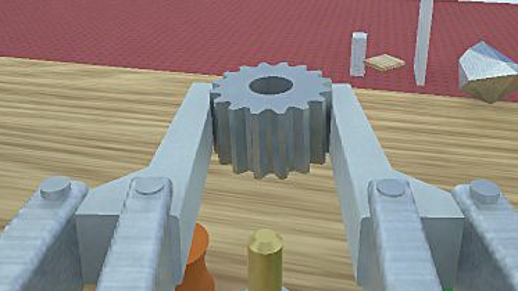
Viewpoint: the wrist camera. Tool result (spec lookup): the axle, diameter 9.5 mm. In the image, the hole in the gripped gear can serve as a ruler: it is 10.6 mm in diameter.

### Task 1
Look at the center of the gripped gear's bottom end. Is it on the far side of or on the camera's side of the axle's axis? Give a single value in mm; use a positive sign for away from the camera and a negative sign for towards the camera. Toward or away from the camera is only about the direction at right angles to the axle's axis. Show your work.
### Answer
Lower end at (273, 145), axle at (265, 235)
Gap along the axis ≈ 26.6 mm
Pushed straight on, it lands at (272, 233)
Its miss has a component of 1.6 px away from the camera
Scale that way ≈ 2.51 px/mm
Offset = 1.6 / 2.51 = 0.6 mm
=> +0.6
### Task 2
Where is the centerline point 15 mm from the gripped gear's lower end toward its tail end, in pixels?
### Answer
(271, 90)
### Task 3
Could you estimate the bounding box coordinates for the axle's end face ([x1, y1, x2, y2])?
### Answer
[254, 228, 275, 242]
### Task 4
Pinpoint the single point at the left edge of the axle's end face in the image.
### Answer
(254, 235)
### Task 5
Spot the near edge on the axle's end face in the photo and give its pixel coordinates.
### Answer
(265, 242)
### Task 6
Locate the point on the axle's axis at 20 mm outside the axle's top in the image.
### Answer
(265, 169)
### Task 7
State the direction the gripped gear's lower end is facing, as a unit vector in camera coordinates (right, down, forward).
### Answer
[0.03, 0.94, 0.34]
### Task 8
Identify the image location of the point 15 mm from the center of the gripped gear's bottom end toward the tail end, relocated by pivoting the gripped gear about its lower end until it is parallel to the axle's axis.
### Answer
(273, 89)
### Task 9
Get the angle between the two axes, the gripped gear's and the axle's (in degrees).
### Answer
3 deg
